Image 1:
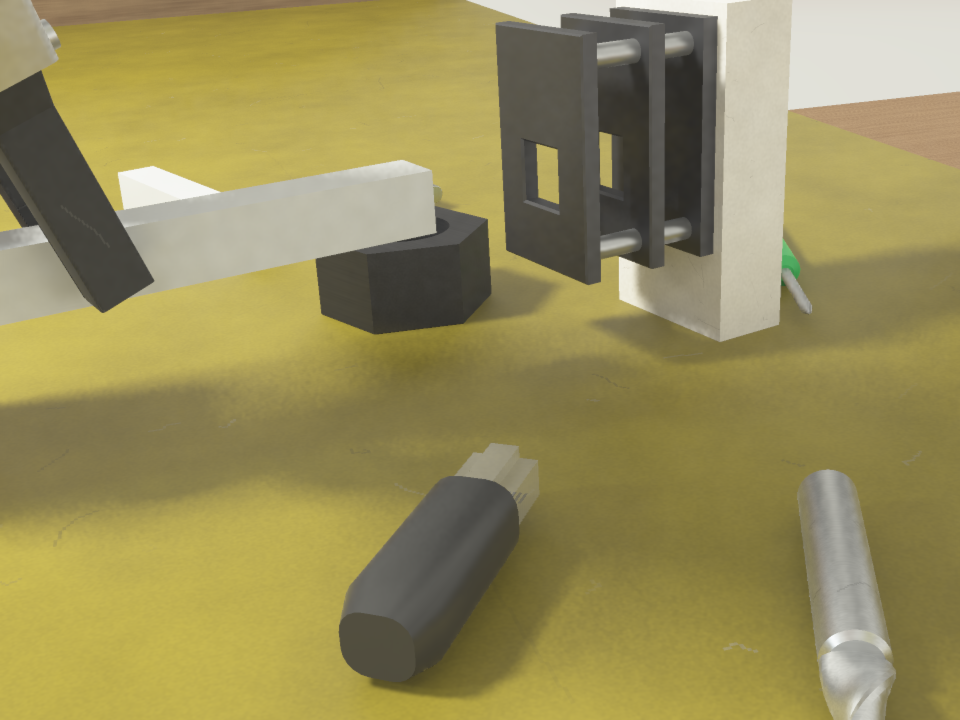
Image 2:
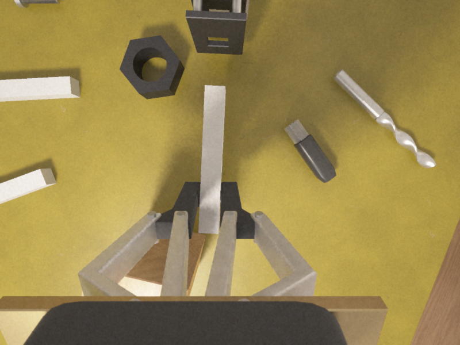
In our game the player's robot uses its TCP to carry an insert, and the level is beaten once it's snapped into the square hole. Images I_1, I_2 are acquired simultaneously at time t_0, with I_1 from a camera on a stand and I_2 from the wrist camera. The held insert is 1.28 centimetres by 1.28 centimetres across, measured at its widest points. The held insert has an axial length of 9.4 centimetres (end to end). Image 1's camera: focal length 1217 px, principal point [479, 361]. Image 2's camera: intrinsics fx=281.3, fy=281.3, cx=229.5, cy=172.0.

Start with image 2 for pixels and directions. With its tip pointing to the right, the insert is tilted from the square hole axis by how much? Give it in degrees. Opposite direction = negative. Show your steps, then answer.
Tip at [215, 88]
50 mm back along its center line: [212, 165]
If it were straight, that would be at [212, 165]
The difference has a component of 0.0 px to the left
At about 1.52 px/mm, that's 0.0 / 1.52 = 0.0 mm
Its tail end leans asin(0.0 / 50) = 0° that way
So: 0
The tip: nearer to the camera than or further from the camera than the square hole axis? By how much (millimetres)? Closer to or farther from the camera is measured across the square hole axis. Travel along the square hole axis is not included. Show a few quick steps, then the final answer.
Image 2: tip at [215, 88], square hole at [217, 42]
Image 1: tip at [419, 195], square hole at [539, 175]
Let g be the gap along the axis, d the offset away from image 2's camera, and s the offset to the right in image 2
s ≈ -0.1 mm
In image 2 it looks 27.0 mm out along the axis: 0.93 g + 0.37 d = 27.0
In image 1 it looks -0.8 mm across the axis (down is positive): 0.94 d + 0.34 s = -0.8
Solving: g = 29.4 mm, d = -0.8 mm
So: Nearer, 0.8 mm
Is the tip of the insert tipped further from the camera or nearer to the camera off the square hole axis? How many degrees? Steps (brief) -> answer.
If it were straight, the insert would be seen about 77° from end-on
It's seen about 77° from end-on
Its tail end leans 77 - 77 = 0°
So: 0°
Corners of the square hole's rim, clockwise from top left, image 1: [521, 140], [555, 150], [557, 212], [524, 200]
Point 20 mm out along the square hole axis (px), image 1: [459, 191]
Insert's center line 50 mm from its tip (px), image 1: [181, 242]
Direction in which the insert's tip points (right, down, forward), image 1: [0.86, -0.23, 0.45]
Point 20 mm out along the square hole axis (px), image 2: [216, 73]
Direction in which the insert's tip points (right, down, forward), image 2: [0.05, -1.00, -0.05]
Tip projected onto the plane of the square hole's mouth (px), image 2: [217, 41]
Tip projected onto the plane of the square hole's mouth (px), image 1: [539, 172]
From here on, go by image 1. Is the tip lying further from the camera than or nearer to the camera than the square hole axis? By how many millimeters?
Nearer, 0.2 mm
